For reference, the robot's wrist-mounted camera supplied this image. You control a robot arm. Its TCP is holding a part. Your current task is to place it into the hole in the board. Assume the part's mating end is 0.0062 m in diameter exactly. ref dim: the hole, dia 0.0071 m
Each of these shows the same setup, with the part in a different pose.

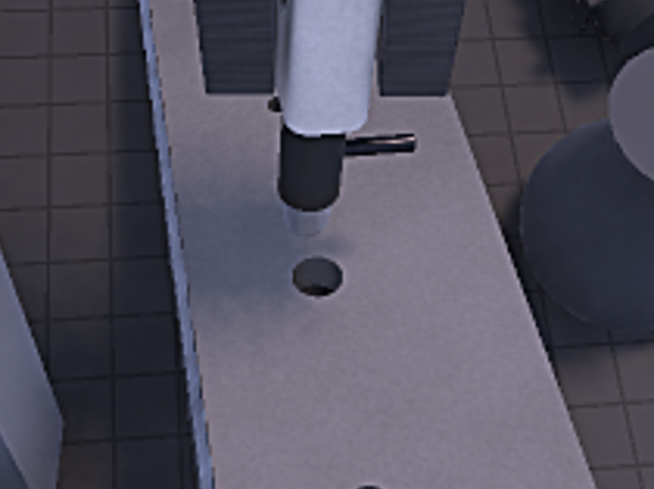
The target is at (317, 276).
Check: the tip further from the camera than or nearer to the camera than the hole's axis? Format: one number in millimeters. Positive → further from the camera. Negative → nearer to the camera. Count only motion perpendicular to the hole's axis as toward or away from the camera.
3.3
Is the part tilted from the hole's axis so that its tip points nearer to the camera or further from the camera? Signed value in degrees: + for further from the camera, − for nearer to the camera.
0
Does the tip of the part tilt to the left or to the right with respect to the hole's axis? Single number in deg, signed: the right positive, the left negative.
-3
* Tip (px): (305, 225)
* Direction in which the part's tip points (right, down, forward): [-0.07, 0.69, 0.72]

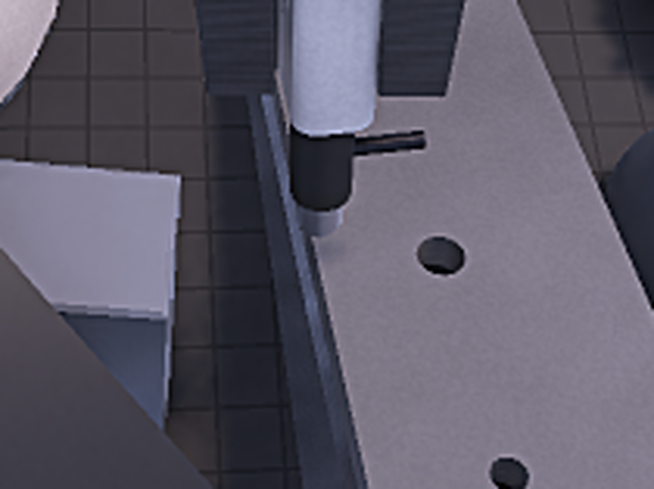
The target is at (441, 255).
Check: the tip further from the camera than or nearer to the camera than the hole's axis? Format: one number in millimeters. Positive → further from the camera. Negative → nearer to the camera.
-5.3
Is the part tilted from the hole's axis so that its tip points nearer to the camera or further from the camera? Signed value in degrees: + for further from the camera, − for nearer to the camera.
0
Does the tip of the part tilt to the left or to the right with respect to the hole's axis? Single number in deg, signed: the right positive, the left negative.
3
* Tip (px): (319, 225)
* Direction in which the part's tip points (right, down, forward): [-0.03, 0.69, 0.72]

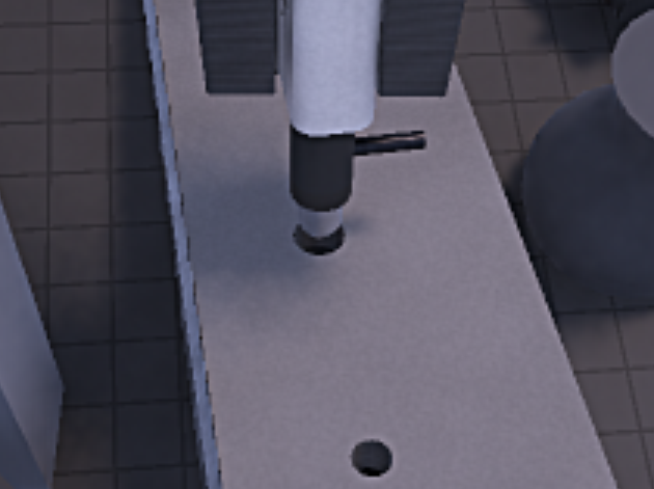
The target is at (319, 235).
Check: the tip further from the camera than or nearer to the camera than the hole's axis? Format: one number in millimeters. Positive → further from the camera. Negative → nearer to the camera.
0.0
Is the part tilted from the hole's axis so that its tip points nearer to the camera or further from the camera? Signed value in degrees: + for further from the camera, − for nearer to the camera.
0
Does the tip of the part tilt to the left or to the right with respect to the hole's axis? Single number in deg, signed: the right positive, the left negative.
0
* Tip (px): (319, 225)
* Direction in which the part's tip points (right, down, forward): [-0.03, 0.69, 0.72]

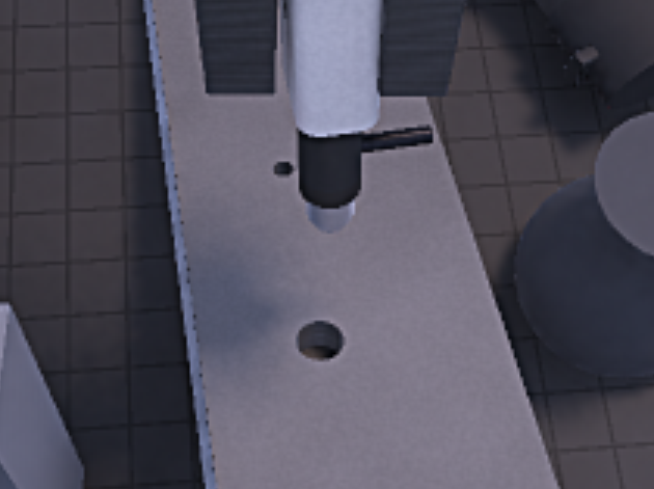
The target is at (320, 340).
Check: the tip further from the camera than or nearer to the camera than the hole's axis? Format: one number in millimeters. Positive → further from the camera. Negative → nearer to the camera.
4.2
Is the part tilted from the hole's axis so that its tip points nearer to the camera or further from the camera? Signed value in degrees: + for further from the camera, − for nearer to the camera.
1
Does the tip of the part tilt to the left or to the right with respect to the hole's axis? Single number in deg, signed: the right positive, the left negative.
1
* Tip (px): (330, 220)
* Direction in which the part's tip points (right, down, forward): [0.01, 0.67, 0.74]
